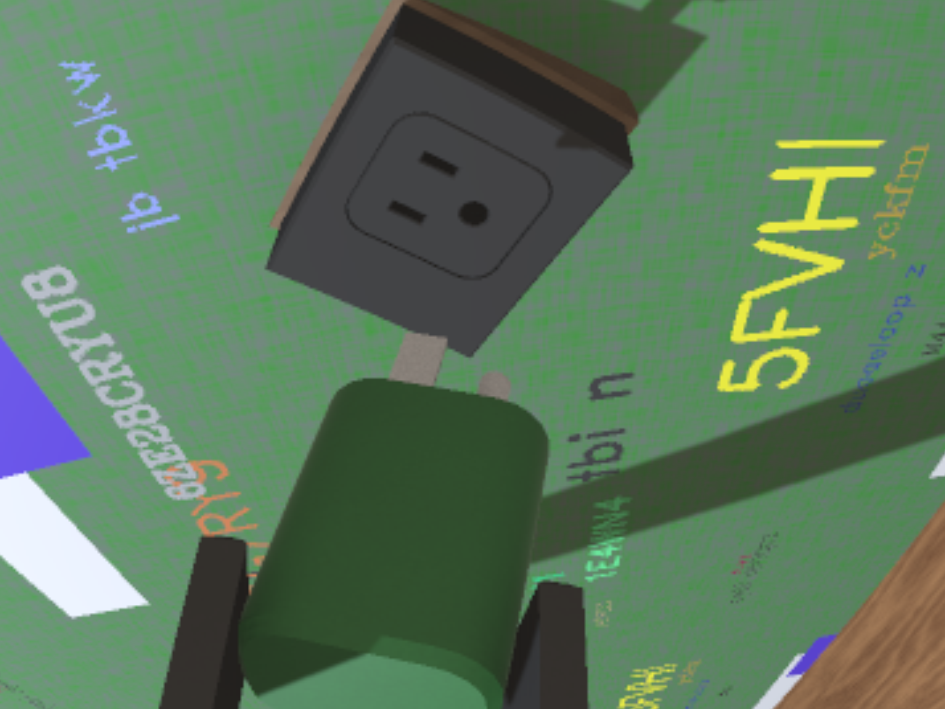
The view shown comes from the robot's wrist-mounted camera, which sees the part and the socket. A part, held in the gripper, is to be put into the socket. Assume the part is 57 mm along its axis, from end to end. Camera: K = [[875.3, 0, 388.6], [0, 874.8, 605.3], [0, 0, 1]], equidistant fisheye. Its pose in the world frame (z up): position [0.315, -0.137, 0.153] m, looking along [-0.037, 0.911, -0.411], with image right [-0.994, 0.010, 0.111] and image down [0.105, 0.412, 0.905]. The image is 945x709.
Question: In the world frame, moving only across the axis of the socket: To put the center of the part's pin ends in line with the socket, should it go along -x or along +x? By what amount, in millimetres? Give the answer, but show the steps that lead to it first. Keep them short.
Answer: Move right ≈ -4.6 mm, along [-0.98, 0.02, 0.22]
Move to the far side ≈ -2.8 mm, along [0.04, 0.99, 0.10]
x: -4.6 × -0.98 + -2.8 × 0.04 = 4.4 mm
=> 4.4 mm +x

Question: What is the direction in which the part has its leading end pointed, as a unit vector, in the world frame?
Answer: [-0.34, 0.18, -0.92]

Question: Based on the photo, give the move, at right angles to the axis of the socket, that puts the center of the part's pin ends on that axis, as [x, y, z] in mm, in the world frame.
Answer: [4.4, -2.9, -1.3]

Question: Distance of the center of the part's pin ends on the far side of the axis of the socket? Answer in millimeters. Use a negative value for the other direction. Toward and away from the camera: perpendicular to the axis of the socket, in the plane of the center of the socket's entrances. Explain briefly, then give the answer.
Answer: Leading end at [458, 375], socket at [447, 200]
Gap along the axis ≈ 44.8 mm
Pushed straight in, it lands at [470, 215]
Its miss has a component of 12.0 px to the far side
Scale that way ≈ 4.3 px/mm
Offset = 12.0 / 4.3 = 2.8 mm
=> 2.8

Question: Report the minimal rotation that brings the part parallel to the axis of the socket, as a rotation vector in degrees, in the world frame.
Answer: [-4, -8, 0]

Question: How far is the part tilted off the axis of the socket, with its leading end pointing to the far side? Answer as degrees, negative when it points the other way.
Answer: 4

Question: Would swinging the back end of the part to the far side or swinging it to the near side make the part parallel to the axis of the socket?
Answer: Far side

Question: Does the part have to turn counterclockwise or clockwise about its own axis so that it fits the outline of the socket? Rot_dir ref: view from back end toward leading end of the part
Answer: Clockwise

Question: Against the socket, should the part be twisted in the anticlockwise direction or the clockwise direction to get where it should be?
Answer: clockwise

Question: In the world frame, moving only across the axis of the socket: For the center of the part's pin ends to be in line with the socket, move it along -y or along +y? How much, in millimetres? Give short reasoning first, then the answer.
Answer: Move right ≈ -4.6 mm, along [-0.98, 0.02, 0.22]
Move to the far side ≈ -2.8 mm, along [0.04, 0.99, 0.10]
y: -4.6 × 0.02 + -2.8 × 0.99 = -2.9 mm
=> 2.9 mm -y

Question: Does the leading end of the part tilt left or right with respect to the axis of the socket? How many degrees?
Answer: 8° right

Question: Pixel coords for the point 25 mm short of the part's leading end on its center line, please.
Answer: [424, 490]

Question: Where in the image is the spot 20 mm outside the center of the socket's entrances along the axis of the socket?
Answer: [440, 262]

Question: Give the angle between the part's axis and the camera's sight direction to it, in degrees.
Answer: 41

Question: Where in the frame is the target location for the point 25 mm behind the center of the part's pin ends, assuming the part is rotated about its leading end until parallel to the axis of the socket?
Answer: [447, 502]

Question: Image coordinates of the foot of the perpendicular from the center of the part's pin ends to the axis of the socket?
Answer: [429, 359]
